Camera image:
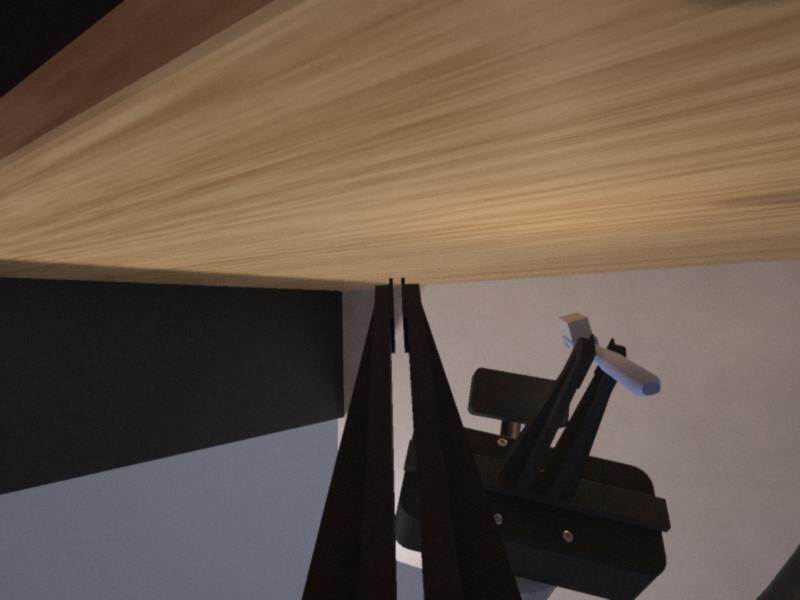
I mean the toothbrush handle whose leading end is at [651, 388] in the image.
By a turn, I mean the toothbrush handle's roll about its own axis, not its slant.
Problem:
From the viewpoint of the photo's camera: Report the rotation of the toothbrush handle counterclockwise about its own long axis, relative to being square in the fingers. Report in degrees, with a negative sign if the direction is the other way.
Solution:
+28.5
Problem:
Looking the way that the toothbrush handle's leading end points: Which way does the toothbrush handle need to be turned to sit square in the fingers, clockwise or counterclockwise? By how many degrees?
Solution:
Counterclockwise, 28.5°
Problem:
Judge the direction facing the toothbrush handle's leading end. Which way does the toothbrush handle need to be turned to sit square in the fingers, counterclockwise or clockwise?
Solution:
Clockwise
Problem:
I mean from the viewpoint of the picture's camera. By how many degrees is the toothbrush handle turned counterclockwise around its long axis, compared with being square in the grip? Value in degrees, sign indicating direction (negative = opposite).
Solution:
+28.5
